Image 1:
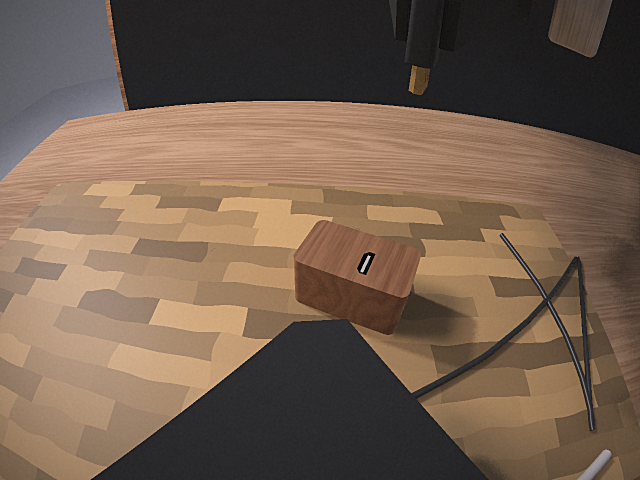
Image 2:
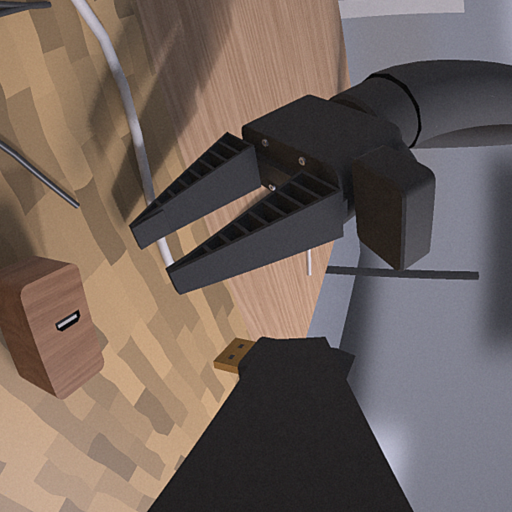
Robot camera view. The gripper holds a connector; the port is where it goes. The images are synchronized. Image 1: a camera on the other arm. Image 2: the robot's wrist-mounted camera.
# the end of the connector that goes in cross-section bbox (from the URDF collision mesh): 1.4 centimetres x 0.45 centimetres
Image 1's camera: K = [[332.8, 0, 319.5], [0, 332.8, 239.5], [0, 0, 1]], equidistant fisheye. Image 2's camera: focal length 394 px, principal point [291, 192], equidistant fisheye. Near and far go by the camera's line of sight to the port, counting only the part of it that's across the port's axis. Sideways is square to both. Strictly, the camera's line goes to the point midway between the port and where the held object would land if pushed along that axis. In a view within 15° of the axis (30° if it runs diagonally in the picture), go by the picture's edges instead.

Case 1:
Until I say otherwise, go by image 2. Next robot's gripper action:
Move the connector 3.5 mm down in the image and 7.0 mm away from the camera. Then guide it straight in.
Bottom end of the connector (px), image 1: [417, 89]
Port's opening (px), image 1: [365, 262]
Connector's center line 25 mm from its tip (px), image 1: [428, 15]
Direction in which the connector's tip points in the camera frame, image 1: [-0.04, 0.75, 0.66]
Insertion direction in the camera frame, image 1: [-0.03, 0.73, 0.68]
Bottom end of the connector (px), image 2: [225, 354]
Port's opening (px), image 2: [68, 321]
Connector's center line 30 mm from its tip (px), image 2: [318, 373]
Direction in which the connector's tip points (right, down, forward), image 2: [-0.93, -0.03, 0.36]
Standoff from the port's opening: 81.2 mm
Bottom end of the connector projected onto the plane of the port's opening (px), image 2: [59, 309]
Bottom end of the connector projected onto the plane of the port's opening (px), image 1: [382, 262]
